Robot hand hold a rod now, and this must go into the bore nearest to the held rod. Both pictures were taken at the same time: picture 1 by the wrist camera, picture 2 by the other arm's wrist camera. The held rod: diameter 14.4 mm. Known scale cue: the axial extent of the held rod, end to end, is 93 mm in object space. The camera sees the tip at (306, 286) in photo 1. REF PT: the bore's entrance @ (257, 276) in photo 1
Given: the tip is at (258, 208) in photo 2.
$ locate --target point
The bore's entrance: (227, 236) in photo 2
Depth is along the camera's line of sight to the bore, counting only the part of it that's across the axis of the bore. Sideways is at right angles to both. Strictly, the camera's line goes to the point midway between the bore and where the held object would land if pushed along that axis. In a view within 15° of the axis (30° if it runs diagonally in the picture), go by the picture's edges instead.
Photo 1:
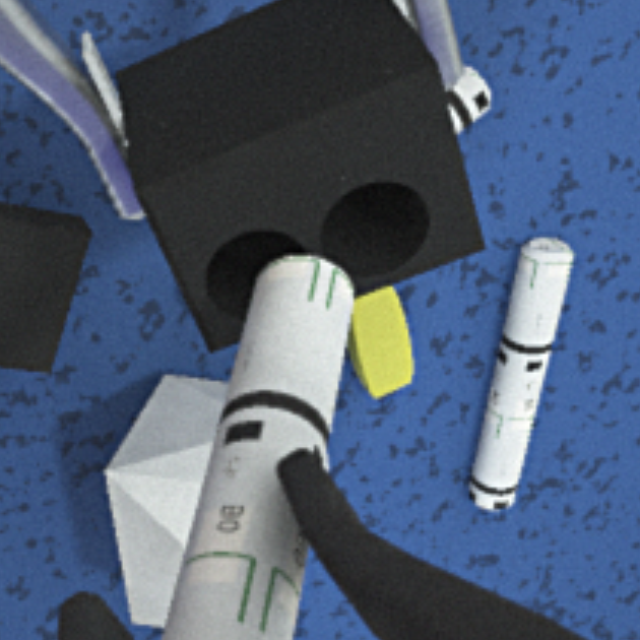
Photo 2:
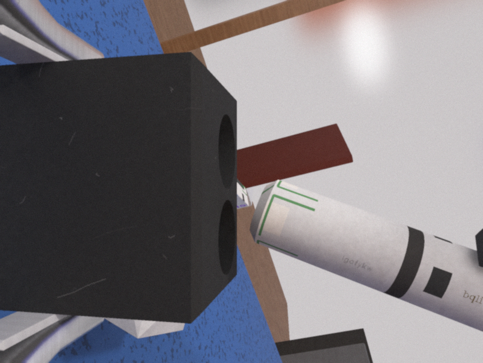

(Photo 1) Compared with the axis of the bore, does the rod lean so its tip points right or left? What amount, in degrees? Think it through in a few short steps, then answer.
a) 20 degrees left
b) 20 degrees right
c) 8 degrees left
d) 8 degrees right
Tip at (306, 286)
50 mm back along its center line: (246, 551)
If it were straight, that would be at (387, 520)
The difference has a component of 145.1 px left
At about 8.57 px/mm, that's 145.1 / 8.57 = 16.9 mm
Its tail end leans asin(16.9 / 50) = 20° that way, so its tip points right
Answer: b

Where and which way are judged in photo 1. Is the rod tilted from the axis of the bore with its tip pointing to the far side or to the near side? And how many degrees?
2 degrees to the near side
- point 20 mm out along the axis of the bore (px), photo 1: (279, 351)
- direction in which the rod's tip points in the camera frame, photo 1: [0.27, -0.72, 0.63]
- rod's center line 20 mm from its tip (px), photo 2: (348, 241)
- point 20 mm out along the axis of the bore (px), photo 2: (320, 239)
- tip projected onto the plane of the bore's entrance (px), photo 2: (227, 207)
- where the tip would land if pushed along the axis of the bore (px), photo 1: (297, 262)

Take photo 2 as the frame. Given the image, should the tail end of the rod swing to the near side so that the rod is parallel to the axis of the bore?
yes

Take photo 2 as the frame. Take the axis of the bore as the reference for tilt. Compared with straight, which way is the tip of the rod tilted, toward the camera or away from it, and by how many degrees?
Toward the camera, 3°
